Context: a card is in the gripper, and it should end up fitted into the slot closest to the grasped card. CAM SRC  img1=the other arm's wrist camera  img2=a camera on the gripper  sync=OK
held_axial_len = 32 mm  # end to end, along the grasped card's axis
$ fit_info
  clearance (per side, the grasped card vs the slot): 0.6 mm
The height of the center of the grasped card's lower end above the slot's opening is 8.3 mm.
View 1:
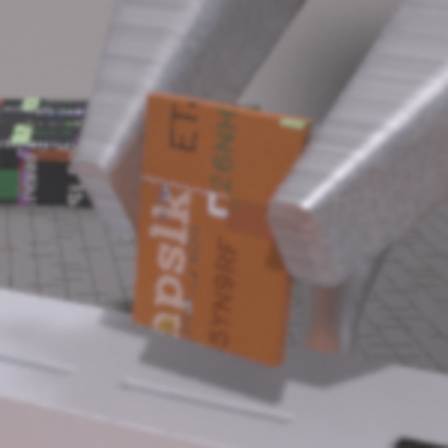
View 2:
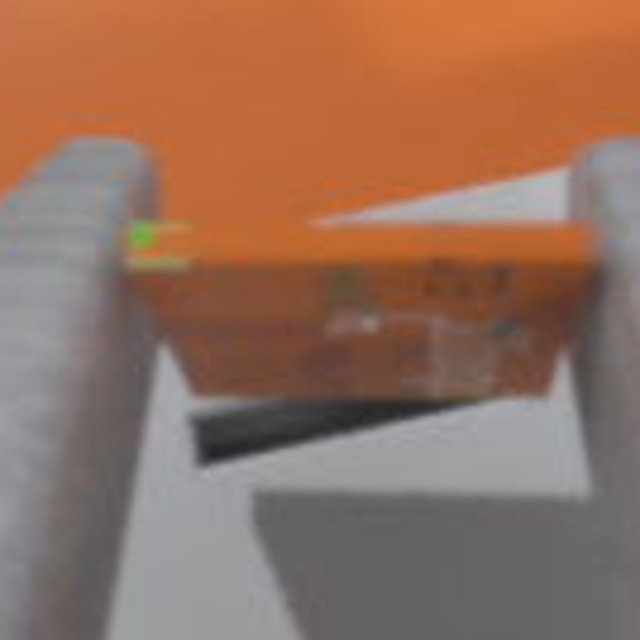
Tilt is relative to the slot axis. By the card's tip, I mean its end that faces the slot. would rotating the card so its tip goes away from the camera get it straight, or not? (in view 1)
no
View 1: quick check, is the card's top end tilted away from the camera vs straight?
no
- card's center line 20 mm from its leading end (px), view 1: [218, 200]
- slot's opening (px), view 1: [202, 400]
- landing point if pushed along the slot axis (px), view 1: [200, 399]
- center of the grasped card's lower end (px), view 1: [205, 343]
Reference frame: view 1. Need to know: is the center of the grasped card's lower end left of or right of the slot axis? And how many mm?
0 mm
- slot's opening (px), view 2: [365, 404]
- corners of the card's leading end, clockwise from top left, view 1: [132, 323], [141, 319], [283, 364], [275, 369]
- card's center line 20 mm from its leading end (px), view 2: [363, 304]
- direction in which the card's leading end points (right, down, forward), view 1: [-0.02, 0.88, 0.47]
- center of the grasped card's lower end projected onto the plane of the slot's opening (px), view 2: [370, 404]
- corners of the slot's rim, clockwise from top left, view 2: [190, 419], [527, 343], [539, 390], [197, 468]
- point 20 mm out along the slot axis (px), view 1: [214, 261]
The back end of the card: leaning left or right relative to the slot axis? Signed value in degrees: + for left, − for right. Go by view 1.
0
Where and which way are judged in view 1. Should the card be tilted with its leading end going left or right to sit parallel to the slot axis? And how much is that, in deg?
0°
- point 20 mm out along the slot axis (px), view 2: [366, 347]
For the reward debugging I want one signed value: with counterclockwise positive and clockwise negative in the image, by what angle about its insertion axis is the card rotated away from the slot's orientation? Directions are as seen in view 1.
-12°
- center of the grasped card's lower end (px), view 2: [371, 382]
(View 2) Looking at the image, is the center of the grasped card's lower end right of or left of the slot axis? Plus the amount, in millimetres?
0 mm
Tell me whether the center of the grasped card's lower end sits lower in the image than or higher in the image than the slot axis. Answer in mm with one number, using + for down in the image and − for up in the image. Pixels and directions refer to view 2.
0
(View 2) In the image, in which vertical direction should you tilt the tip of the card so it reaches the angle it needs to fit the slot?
Up
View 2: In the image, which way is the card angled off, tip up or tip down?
Tip down
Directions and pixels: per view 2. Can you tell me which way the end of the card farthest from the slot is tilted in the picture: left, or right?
Left
